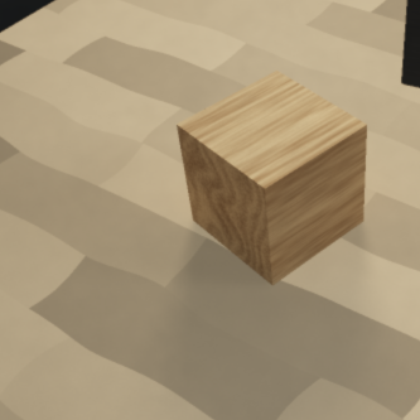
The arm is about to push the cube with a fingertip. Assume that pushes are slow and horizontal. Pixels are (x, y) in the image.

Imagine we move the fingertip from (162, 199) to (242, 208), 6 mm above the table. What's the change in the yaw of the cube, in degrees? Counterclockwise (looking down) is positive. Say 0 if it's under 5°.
8
